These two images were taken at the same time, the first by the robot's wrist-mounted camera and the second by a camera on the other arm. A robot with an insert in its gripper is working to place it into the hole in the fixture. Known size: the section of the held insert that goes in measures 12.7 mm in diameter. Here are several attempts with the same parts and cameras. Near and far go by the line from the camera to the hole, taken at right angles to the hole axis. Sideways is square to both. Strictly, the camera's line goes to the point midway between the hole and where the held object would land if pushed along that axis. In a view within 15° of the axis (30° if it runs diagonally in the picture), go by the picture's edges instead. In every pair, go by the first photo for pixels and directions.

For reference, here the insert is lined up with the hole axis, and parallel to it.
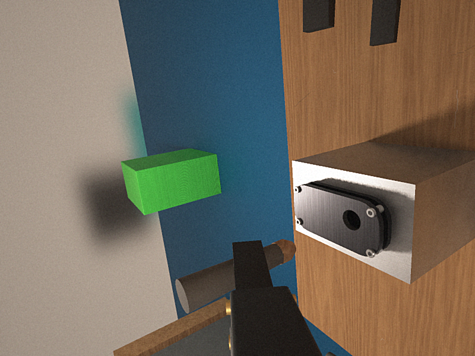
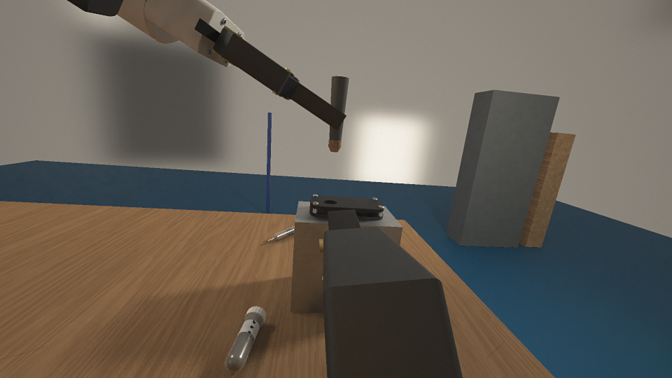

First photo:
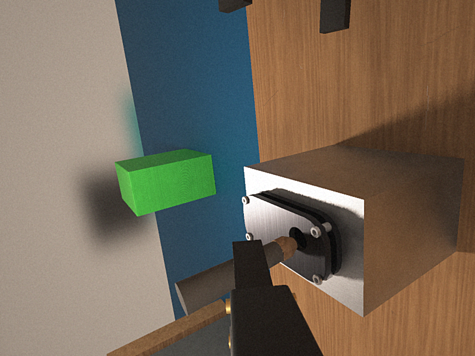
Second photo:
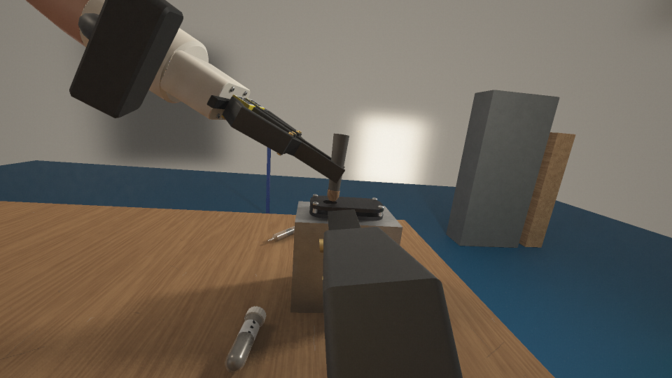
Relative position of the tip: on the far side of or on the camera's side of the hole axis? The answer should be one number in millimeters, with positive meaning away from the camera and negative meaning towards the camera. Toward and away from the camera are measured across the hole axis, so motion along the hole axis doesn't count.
4
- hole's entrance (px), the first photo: [297, 239]
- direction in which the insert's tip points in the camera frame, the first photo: [0.86, -0.30, 0.41]
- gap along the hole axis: 1 mm

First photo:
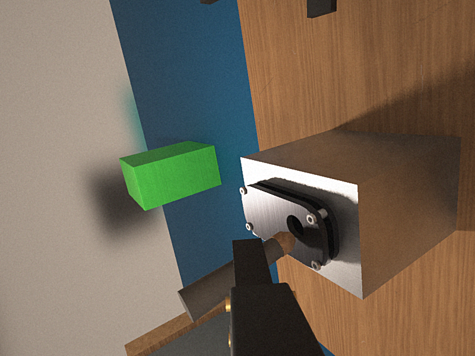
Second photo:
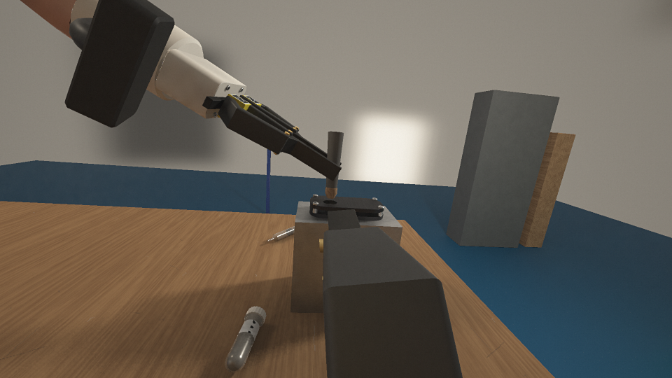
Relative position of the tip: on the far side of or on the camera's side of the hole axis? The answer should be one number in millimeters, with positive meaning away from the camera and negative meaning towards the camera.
4
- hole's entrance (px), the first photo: [294, 226]
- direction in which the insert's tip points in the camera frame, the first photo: [0.82, -0.40, 0.42]
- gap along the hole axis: 3 mm
